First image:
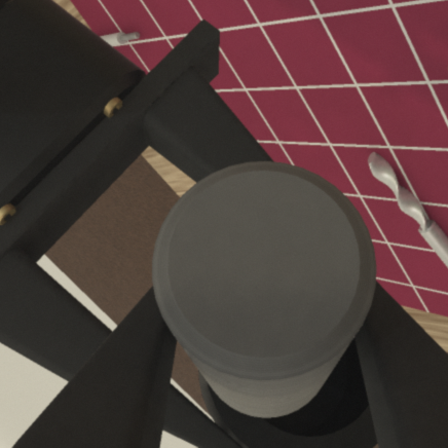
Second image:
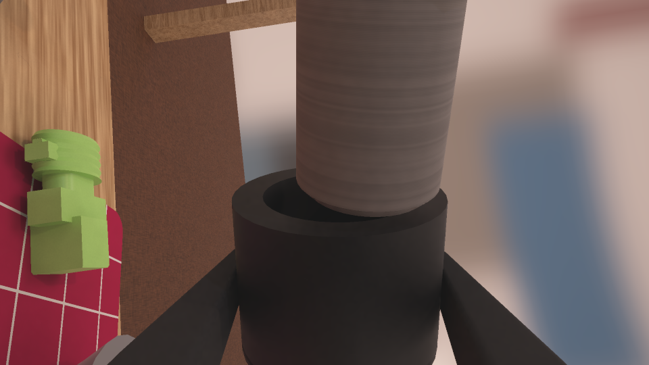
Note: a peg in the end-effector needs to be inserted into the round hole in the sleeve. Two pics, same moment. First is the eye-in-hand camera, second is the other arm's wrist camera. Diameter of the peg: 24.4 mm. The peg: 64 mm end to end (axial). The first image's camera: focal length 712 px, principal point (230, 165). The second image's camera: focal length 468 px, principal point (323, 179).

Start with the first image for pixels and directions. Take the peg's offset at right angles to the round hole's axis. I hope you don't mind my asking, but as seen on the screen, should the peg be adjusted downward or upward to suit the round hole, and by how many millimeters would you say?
Downward, 1.0 mm
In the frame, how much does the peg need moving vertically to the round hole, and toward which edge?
1.0 mm, toward the bottom edge
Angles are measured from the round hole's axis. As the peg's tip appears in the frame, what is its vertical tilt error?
Tip tilted down
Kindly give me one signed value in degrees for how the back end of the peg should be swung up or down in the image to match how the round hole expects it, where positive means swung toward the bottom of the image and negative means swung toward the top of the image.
+3°
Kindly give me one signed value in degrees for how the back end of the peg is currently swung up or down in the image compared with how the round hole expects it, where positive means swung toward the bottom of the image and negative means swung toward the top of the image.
-3°
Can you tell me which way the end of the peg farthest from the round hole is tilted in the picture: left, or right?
Left
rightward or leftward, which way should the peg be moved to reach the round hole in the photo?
rightward
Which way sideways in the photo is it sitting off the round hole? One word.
left
